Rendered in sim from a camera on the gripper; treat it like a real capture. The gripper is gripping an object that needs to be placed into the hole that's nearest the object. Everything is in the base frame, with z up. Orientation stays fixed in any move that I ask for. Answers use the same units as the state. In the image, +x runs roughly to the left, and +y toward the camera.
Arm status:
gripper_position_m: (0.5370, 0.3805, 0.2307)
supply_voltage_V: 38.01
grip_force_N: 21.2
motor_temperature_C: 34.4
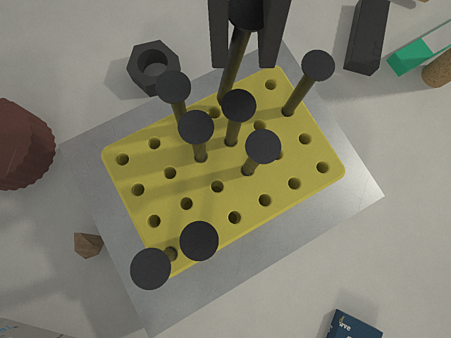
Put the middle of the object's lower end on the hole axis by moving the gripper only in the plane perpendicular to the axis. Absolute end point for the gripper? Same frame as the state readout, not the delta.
(0.5399, 0.3844, 0.2307)
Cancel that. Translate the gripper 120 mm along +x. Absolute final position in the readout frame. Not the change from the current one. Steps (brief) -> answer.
Now at (0.5370, 0.3805, 0.2307)
Move by (0.1200, 0.0000, 0.0000)
x: 0.5370 + 0.1200 = 0.6570
y: 0.3805 + 0.0000 = 0.3805
z: 0.2307 + 0.0000 = 0.2307
Answer: (0.6570, 0.3805, 0.2307)
